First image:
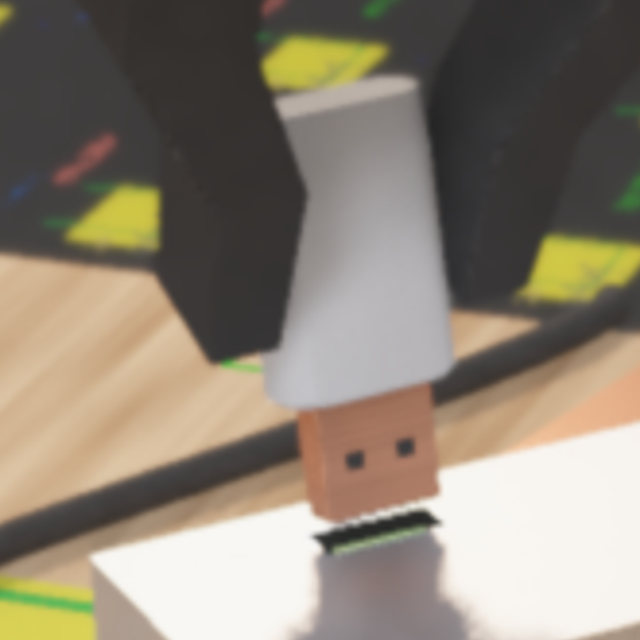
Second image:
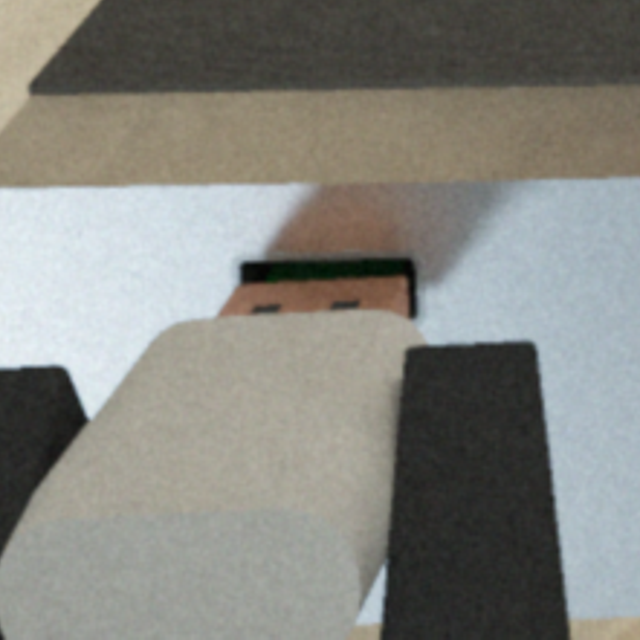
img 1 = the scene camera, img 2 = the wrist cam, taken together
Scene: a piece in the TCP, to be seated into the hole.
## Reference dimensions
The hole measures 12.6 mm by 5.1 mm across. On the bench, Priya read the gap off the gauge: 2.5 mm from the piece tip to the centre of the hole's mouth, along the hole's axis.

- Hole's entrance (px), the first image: (376, 530)
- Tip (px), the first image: (376, 507)
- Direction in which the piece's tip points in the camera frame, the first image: [0.11, 0.97, 0.22]
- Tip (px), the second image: (322, 310)
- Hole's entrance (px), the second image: (329, 290)
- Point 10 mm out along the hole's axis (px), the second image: (305, 364)
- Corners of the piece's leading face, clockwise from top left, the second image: (234, 284), (406, 275), (410, 337), (239, 346)
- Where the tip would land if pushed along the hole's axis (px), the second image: (328, 293)
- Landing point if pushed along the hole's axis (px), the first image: (377, 531)
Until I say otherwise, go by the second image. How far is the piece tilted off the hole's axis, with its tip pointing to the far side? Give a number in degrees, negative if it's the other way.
9.1
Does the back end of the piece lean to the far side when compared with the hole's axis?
No
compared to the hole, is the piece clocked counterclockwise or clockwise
counterclockwise
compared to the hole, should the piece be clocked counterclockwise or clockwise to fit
clockwise
